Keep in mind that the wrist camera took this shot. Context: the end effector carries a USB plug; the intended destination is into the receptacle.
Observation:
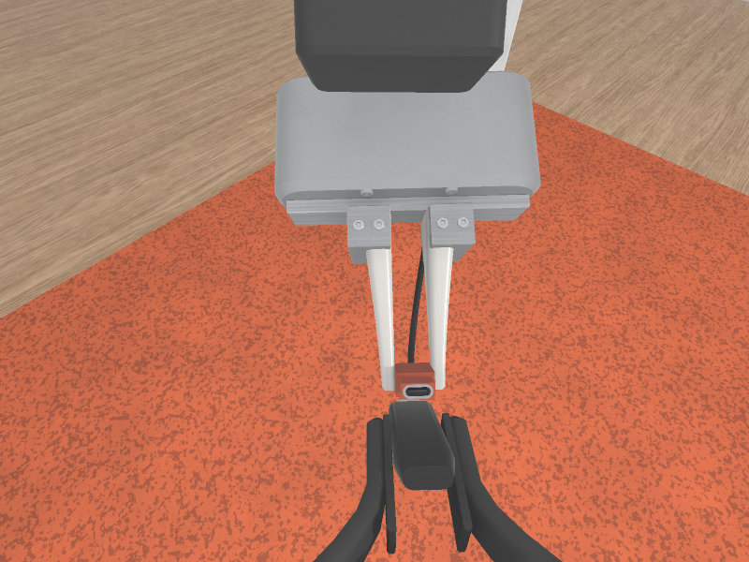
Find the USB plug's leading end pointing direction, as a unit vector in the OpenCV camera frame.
[0.00, -0.02, 1.00]

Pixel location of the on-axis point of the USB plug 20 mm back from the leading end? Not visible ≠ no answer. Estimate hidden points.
[415, 428]

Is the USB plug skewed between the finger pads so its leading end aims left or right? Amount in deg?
0°

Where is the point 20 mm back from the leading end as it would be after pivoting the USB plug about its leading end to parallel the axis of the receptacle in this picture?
[415, 428]

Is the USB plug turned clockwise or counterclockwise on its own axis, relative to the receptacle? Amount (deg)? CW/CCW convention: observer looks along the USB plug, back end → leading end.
0°

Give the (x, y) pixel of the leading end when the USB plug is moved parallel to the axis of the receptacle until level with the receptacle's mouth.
[406, 394]

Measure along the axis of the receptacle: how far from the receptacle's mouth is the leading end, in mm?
9 mm

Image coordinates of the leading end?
[408, 403]

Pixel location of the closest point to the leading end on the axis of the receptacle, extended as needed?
[421, 400]

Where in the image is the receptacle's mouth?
[418, 391]
